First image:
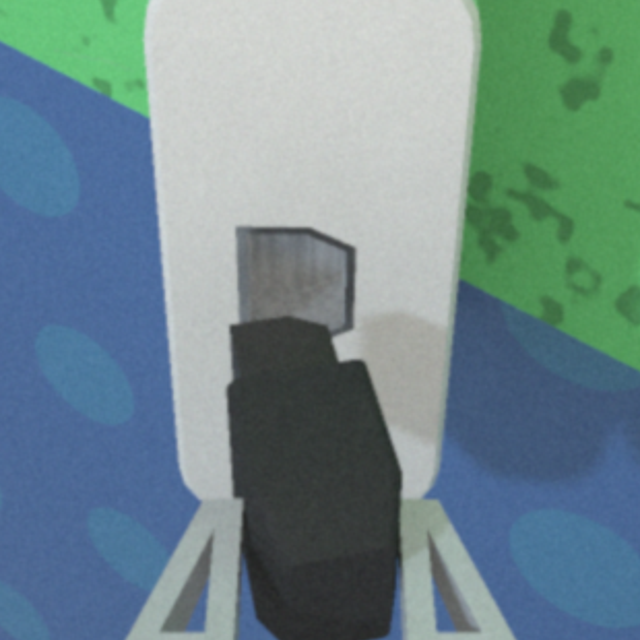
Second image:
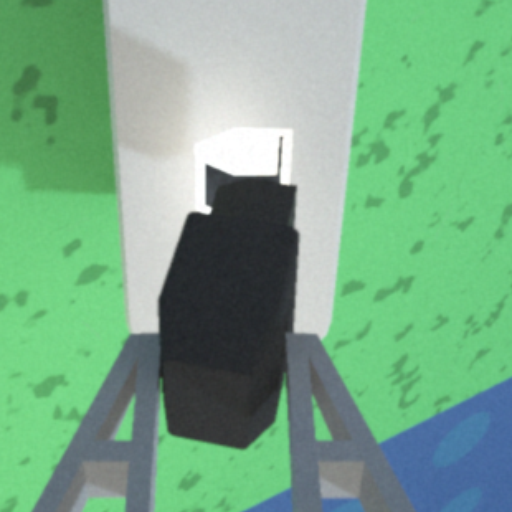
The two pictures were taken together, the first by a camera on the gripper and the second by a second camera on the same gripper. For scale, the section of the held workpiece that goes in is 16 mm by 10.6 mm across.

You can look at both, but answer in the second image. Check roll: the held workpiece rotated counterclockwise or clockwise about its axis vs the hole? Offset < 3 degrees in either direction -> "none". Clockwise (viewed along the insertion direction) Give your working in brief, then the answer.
Across its tip, its midline runs from (218, 214) to (295, 226)
Matched to the hole, that would run from (218, 214) to (295, 227)
So it's rolled about 1° counterclockwise
Answer: none

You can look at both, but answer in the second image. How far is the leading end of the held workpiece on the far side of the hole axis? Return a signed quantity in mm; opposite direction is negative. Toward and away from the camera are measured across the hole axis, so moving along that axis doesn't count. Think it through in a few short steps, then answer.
The second image: tip at (256, 220), hole at (242, 177)
The first image: tip at (279, 367), hole at (296, 288)
Let g be the gap along the axis, d the offset away from the second image's camera, and s the offset to the right in the second image
s ≈ 1.8 mm
In the second image it looks 5.8 mm out along the axis: 0.69 g + 0.72 d - 0.01 s = 5.8
In the first image it looks 8.6 mm out along the axis: 0.69 g - 0.73 d + 0.05 s = 8.6
Solving: g = 10.4 mm, d = -1.9 mm
Answer: -1.9

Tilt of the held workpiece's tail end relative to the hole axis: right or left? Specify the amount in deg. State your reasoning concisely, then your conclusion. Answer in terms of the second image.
Tip at (256, 220)
20 mm back along its center line: (225, 338)
If it were straight, that would be at (260, 342)
The difference has a component of 35.6 px left
At about 8.29 px/mm, that's 35.6 / 8.29 = 4.3 mm
Its tail end leans asin(4.3 / 20) = 12° that way, so its tip points right
Answer: 12 degrees left
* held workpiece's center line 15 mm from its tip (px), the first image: (308, 476)
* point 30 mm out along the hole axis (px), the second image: (246, 350)
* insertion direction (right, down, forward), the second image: [0.00, -0.59, 0.81]
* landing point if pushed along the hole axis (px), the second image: (254, 167)
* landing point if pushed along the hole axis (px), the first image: (282, 301)

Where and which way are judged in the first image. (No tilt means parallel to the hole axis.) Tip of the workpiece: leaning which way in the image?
Left

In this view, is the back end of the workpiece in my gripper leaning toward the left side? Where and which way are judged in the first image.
No
